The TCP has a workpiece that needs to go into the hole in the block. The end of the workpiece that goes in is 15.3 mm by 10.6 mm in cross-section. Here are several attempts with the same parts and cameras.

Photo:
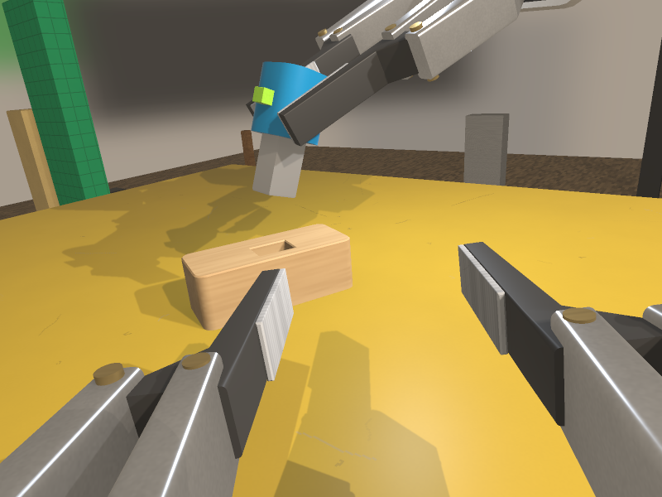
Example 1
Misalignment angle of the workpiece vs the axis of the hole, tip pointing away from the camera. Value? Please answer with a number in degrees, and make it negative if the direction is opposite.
-8
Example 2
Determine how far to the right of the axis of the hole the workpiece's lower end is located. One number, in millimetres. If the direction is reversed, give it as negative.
+3.4
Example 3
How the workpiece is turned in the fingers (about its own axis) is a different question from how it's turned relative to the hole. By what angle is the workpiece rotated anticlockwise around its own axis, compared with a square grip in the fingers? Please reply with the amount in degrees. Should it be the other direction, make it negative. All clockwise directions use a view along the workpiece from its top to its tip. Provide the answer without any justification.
+18
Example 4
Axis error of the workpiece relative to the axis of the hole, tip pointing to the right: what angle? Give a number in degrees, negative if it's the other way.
-17
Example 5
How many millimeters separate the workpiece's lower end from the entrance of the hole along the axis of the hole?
28.3 mm

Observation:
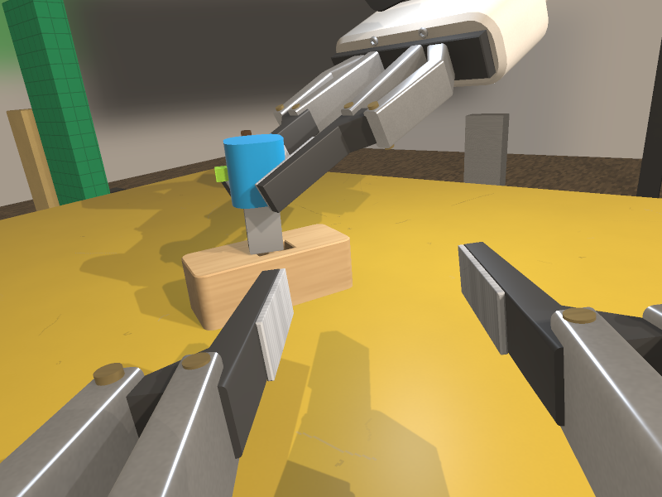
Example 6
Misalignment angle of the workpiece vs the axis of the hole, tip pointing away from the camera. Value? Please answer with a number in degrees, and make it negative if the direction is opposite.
+2
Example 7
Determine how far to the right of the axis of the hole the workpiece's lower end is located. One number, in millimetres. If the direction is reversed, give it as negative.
-3.1
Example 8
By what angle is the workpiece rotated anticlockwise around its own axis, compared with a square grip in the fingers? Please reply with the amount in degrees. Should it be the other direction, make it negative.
-25
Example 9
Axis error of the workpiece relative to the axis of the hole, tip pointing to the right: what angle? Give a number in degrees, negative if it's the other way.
-1
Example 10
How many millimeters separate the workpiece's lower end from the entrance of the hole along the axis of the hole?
0.4 mm

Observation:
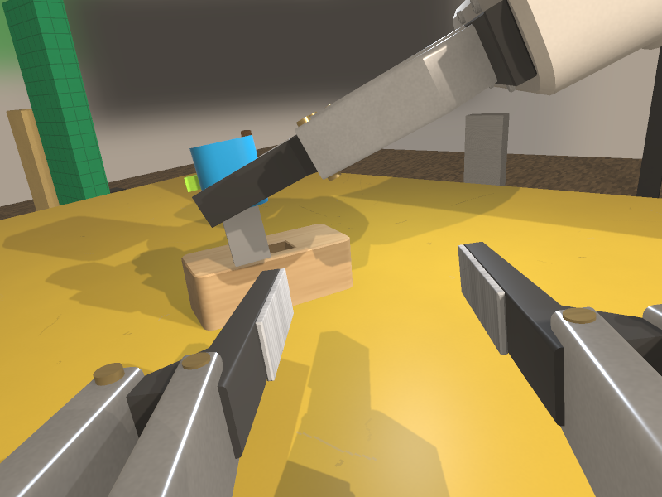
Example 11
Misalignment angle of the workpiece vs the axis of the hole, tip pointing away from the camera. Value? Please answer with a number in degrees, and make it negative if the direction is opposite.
-6
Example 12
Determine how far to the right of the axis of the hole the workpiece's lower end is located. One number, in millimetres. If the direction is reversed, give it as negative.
-9.7
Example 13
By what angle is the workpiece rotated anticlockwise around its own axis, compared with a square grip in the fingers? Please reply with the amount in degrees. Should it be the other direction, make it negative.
+25
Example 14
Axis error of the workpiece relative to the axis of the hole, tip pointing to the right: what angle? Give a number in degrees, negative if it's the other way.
+7
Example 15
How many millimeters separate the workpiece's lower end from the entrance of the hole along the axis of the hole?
2.2 mm

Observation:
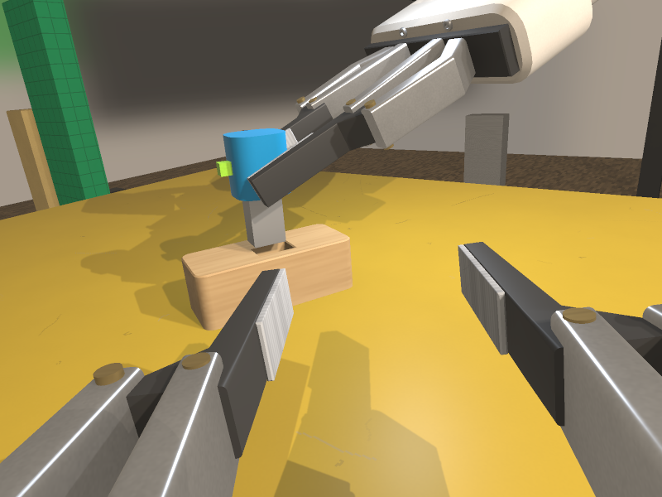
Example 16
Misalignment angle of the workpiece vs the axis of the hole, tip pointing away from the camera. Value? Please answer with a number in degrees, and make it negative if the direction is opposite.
+1
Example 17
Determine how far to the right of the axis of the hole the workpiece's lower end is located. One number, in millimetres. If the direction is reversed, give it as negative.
-2.3
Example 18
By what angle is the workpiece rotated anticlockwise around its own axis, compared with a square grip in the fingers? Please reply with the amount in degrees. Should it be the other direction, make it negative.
0
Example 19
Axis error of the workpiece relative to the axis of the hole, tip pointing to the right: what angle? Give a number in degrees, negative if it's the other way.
-1
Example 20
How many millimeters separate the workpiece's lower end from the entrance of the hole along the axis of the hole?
2.5 mm

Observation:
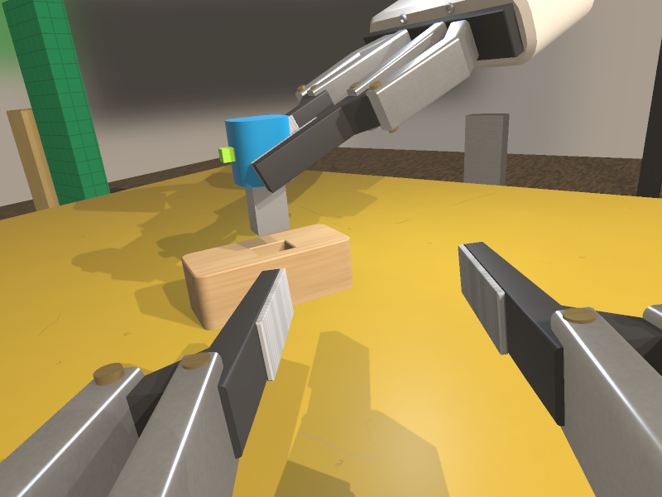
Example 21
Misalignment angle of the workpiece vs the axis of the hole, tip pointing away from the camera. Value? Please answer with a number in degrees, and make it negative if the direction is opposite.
0
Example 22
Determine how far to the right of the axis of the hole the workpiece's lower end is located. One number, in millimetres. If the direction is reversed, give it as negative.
0.0
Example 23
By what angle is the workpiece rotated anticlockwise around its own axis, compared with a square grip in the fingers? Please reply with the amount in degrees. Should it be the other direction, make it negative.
0
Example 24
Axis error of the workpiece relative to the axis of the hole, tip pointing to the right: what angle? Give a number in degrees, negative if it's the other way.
0
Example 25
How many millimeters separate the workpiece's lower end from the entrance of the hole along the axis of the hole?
8.6 mm

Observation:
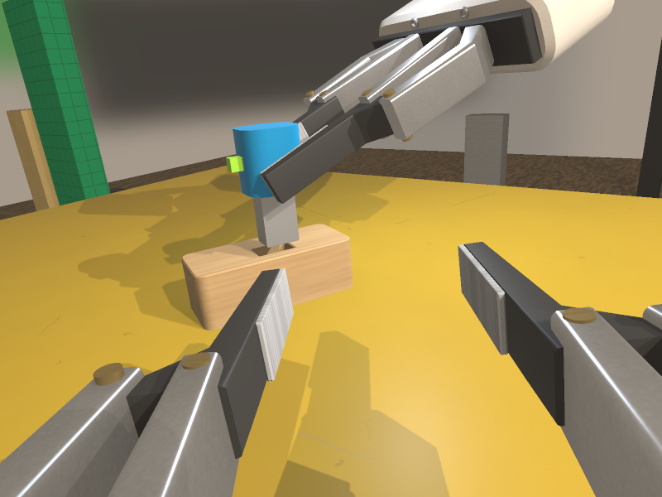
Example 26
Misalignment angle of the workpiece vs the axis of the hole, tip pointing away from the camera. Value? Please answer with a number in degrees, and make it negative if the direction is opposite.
0
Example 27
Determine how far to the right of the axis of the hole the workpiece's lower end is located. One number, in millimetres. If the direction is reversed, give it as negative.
+3.2
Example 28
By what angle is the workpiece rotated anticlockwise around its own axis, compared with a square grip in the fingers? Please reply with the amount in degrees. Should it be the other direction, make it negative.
0
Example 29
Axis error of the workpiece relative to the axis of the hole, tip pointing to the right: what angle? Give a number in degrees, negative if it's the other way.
0
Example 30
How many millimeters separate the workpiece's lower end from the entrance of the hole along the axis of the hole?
5.7 mm

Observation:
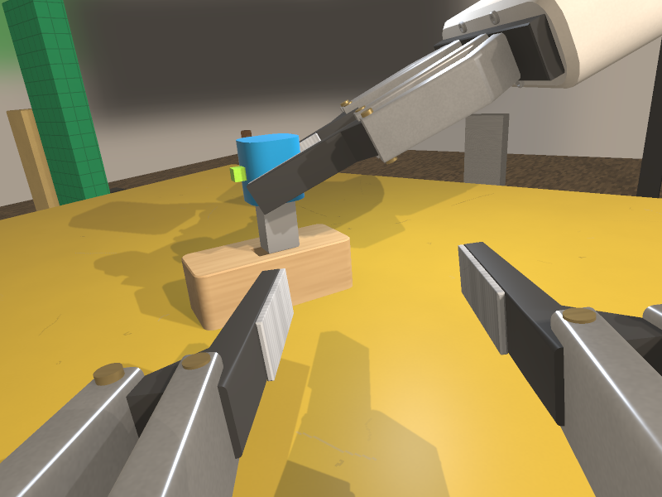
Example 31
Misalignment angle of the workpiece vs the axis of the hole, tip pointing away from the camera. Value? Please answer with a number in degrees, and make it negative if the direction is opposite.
0
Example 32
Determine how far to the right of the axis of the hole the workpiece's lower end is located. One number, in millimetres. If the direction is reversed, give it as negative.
+3.5
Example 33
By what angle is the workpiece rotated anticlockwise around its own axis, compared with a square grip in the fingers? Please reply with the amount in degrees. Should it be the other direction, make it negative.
+24
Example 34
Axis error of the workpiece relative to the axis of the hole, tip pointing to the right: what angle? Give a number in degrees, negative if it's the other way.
0
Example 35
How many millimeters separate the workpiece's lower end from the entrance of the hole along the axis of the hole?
0.2 mm

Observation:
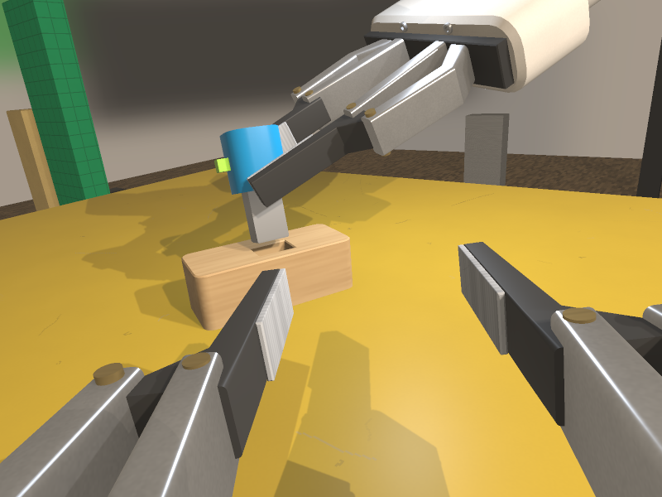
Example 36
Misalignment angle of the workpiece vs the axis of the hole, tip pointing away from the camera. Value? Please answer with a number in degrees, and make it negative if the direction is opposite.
-12
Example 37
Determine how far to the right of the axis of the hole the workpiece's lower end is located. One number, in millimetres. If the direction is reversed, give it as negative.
-0.6
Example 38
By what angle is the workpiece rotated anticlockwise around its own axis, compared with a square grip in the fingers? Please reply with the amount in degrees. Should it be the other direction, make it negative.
0
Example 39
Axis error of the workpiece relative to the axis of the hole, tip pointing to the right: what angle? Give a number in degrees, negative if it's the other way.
+4
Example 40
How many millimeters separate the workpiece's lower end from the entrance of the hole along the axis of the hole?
3.6 mm
